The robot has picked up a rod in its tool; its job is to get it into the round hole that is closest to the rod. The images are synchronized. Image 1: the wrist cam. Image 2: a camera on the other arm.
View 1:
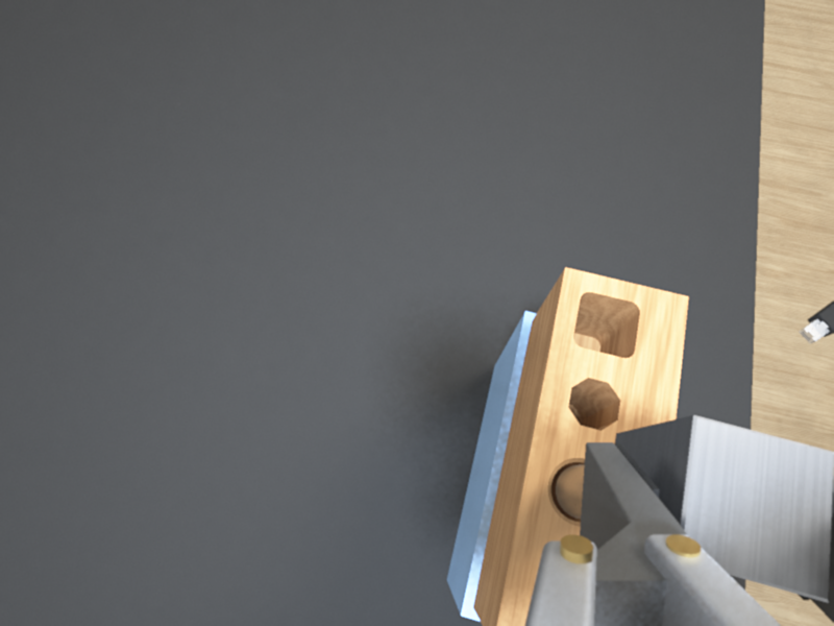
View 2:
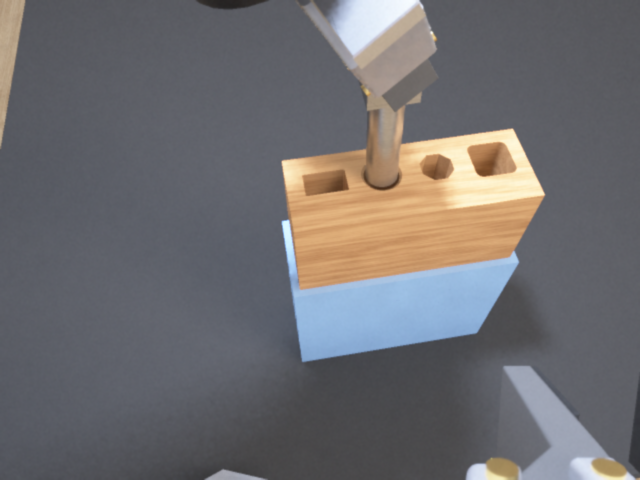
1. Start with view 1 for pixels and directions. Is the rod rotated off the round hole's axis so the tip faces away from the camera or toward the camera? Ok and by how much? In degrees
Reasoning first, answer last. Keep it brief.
If it were straight, the rod would be seen about 16° from end-on
It's seen about 16° from end-on
Its tail end leans 16 - 16 = 0°
Answer: 0°
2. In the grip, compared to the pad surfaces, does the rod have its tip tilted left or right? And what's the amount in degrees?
0°
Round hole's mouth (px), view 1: [580, 491]
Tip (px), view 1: [581, 491]
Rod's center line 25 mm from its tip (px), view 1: [604, 493]
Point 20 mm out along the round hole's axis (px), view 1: [598, 490]
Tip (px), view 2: [381, 174]
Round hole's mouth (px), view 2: [381, 174]
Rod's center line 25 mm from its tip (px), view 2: [383, 144]
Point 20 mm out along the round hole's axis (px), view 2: [384, 151]
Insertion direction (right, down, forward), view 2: [0.02, 0.53, 0.85]
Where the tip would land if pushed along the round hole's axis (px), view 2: [381, 174]
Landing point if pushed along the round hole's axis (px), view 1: [580, 491]
